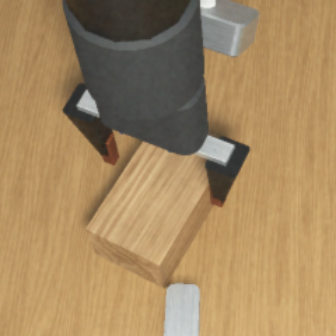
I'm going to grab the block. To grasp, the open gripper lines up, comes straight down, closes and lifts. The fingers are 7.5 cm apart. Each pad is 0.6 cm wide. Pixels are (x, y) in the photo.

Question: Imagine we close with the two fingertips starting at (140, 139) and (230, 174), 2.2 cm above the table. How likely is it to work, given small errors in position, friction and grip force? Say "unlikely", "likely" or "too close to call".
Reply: likely
